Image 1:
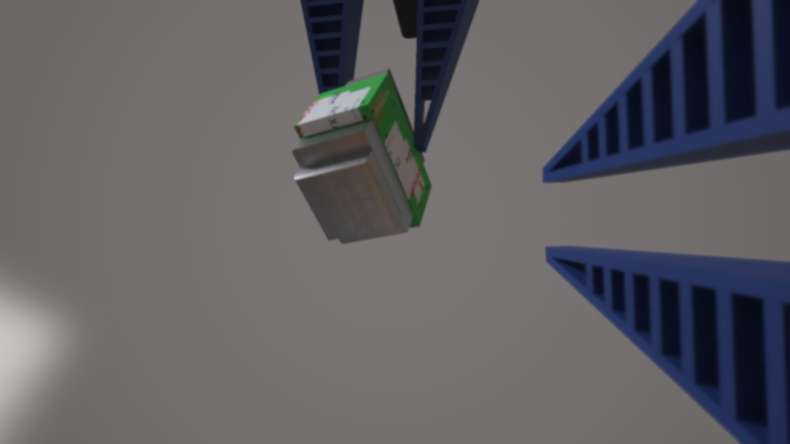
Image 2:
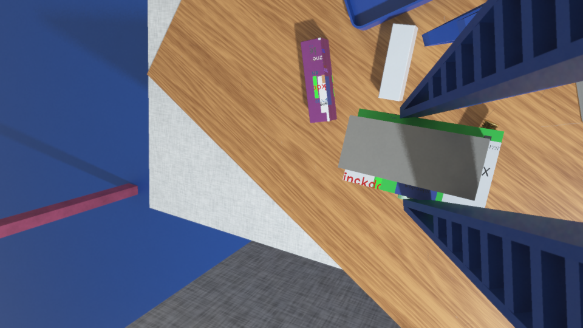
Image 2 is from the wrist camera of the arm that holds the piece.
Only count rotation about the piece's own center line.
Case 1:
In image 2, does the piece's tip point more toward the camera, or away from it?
Away
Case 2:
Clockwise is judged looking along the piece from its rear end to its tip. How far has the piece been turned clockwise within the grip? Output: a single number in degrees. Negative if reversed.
14.5
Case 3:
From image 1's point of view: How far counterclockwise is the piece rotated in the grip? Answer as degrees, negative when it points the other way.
14.5
